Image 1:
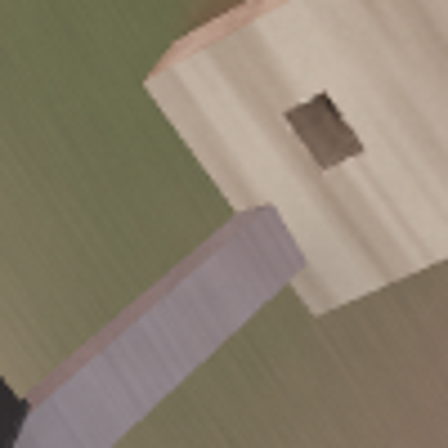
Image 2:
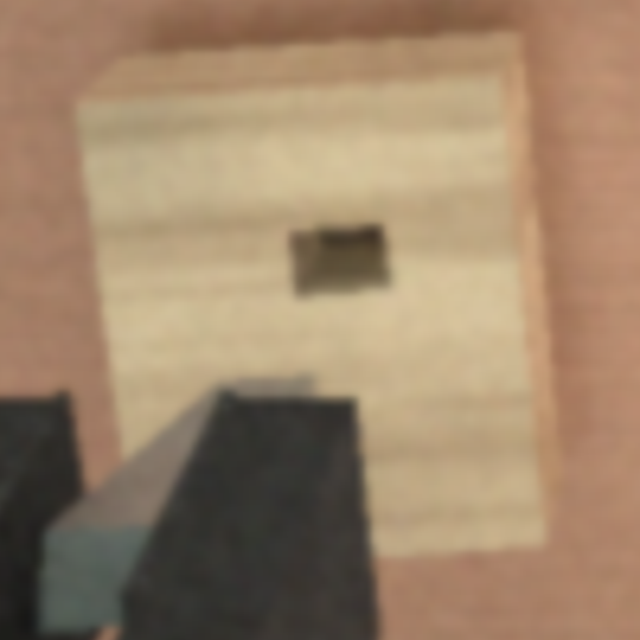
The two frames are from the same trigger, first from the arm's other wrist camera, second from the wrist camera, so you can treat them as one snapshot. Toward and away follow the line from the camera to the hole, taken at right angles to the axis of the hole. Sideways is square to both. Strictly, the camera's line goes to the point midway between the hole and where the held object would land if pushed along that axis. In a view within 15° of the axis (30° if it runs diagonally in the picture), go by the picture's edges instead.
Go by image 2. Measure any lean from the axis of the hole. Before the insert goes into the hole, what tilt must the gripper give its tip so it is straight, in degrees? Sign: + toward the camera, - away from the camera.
+20°
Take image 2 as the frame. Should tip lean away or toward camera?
toward
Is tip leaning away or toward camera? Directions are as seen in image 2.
away
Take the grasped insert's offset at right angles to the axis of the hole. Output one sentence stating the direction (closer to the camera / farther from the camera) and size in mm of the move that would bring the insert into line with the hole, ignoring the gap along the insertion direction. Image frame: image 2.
Move it 1.1 mm closer to the camera.
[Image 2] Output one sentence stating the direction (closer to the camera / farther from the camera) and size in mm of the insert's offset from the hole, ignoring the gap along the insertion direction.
The insert is 1.1 mm farther from the camera.
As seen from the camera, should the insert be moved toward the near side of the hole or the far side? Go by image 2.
near
